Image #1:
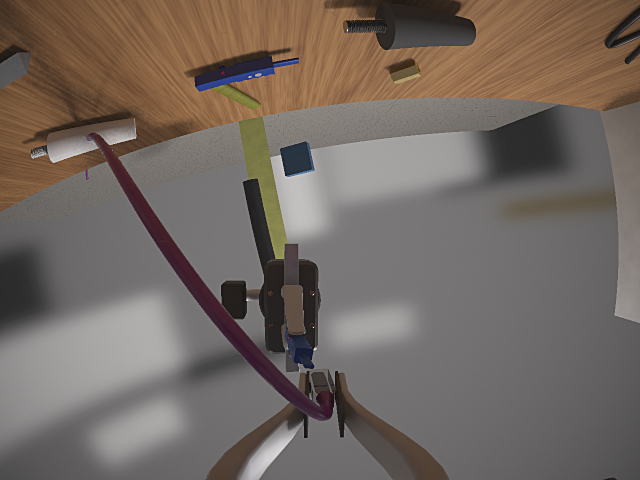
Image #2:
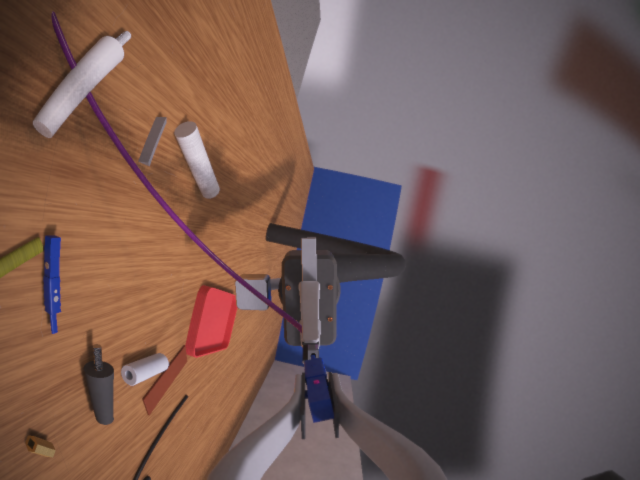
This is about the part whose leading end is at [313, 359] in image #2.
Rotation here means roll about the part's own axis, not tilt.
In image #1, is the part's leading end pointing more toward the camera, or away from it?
toward
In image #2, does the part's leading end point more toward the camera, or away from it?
away
